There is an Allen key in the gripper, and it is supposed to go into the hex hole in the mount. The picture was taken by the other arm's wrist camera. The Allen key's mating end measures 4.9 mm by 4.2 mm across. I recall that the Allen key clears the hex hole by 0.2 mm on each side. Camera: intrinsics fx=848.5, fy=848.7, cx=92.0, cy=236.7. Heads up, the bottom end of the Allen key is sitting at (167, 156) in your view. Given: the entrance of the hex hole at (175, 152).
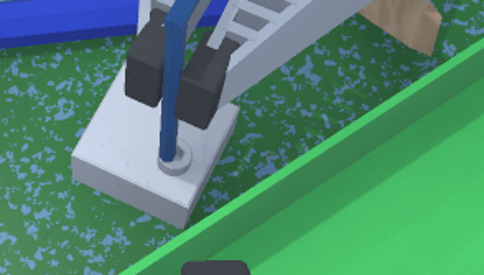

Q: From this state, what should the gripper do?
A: Swing the Allen key's tail end 3° right, pivoting on its tip. Move the Allen key 0.22 cm right and 0.16 cm farther from the camera. Then slide it straight in.
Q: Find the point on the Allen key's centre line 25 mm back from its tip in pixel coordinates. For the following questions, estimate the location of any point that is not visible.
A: (170, 112)
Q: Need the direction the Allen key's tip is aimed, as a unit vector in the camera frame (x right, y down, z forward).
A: [0.05, 0.37, 0.93]
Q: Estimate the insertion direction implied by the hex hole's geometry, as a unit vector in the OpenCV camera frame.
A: [0.01, 0.36, 0.93]
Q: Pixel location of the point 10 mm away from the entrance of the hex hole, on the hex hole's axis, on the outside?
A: (178, 136)
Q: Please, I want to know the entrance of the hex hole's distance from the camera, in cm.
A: 24.8 cm
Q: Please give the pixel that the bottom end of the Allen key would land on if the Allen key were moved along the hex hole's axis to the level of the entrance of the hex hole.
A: (167, 156)
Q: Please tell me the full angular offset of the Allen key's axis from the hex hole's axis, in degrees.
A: 3
